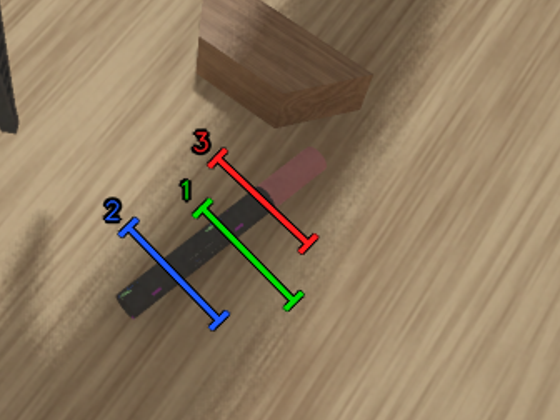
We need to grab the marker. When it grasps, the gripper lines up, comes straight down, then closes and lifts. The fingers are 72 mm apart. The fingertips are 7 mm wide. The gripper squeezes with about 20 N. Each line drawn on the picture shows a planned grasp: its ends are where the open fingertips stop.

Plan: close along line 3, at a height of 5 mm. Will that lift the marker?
Yes.
